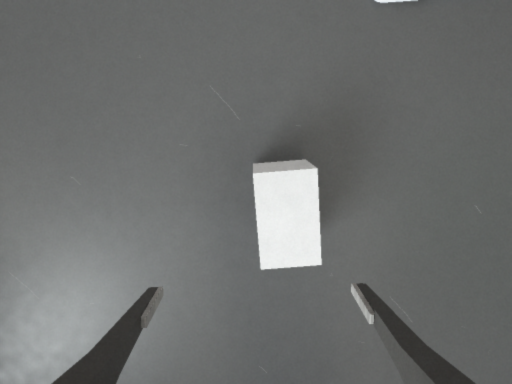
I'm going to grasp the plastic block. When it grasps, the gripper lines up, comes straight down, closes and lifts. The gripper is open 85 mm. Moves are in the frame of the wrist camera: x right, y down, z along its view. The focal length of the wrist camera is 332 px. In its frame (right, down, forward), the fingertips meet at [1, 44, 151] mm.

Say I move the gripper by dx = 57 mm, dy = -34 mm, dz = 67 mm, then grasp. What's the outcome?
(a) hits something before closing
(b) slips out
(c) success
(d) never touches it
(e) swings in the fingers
a

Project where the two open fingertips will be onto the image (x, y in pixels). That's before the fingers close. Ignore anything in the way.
[279, 208] and [409, 206]

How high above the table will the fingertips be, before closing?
19 mm
